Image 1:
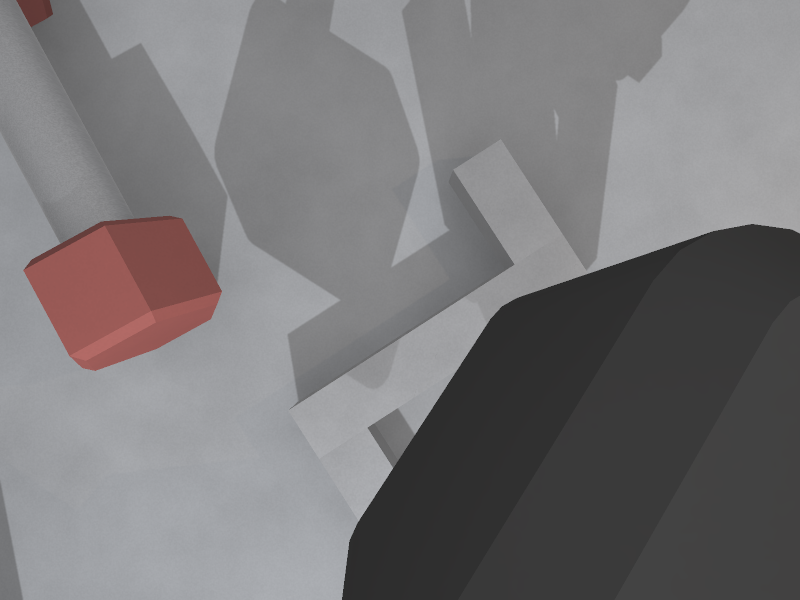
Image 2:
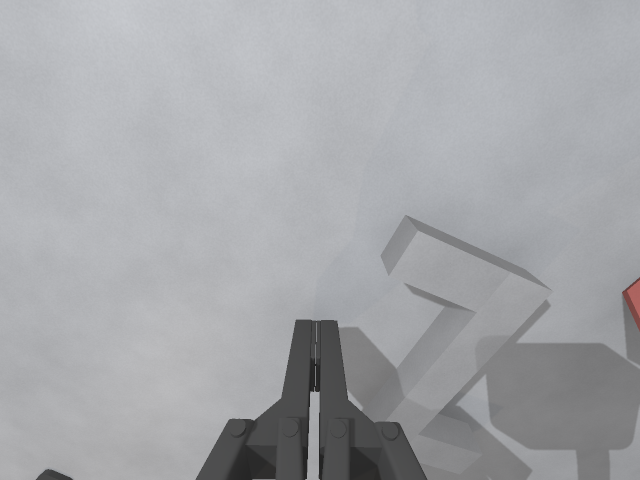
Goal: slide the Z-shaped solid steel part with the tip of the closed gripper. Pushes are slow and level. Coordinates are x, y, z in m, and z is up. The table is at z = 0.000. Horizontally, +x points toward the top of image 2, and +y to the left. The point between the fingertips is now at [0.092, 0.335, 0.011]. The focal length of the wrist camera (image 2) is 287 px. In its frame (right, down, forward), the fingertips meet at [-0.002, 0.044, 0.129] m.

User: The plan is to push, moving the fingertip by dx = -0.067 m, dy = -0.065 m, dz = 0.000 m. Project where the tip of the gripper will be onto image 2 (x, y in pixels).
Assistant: [436, 433]

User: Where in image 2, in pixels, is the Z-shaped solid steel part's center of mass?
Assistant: [437, 366]

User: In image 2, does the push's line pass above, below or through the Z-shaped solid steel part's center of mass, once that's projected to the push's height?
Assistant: Below it

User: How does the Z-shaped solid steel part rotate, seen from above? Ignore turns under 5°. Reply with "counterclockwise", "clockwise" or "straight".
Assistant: counterclockwise
